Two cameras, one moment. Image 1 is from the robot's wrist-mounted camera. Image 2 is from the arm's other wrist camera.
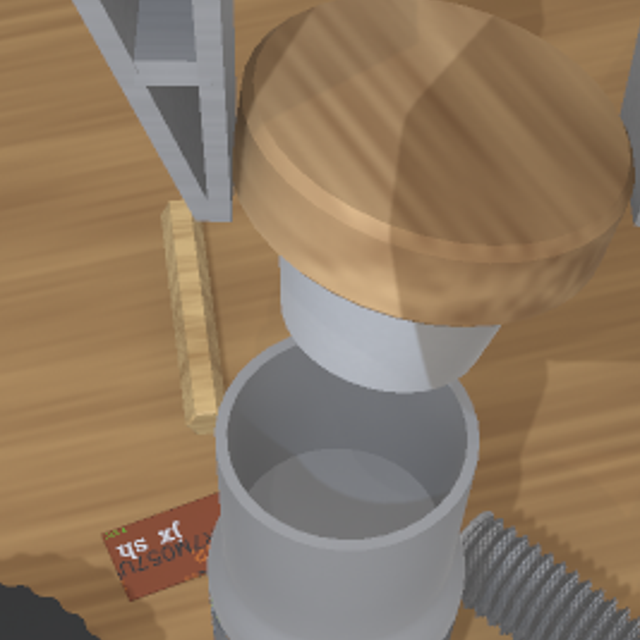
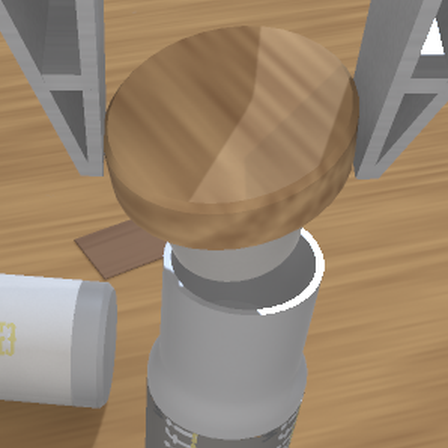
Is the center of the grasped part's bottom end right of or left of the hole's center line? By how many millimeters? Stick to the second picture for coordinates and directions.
2 mm left

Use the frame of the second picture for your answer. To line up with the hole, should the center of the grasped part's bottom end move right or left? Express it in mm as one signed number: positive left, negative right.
-2

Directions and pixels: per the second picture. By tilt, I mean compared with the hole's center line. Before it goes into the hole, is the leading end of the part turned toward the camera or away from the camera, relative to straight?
away

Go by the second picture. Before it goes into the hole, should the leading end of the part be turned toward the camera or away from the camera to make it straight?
toward

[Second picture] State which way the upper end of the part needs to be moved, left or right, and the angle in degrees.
Right, 8 degrees

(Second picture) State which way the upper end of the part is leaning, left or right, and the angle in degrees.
Left, 8 degrees

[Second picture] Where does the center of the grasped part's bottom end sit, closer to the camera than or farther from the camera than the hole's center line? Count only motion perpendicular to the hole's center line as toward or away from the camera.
Closer

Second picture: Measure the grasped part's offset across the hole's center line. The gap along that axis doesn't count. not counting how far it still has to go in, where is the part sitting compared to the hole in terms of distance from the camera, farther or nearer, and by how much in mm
nearer, 7 mm

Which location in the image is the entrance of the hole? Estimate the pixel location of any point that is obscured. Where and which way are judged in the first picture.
(347, 434)

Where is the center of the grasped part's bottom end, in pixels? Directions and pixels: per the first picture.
(383, 315)

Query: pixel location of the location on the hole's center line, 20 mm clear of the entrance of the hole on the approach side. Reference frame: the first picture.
(356, 318)

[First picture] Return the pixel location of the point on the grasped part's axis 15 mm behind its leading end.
(419, 196)

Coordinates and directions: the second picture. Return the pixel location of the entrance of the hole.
(243, 258)

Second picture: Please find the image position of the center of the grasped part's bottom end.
(234, 229)

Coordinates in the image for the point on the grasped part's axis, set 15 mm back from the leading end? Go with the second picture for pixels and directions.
(230, 159)

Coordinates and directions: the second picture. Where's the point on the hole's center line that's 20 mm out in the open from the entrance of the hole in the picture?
(257, 163)

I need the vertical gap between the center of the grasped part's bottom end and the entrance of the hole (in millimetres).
12

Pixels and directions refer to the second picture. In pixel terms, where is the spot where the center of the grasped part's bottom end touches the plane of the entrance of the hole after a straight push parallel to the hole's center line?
(227, 283)

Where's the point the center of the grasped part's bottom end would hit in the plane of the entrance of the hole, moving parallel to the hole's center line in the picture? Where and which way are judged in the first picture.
(375, 384)

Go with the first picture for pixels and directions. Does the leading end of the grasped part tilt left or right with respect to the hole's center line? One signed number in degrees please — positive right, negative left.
-9
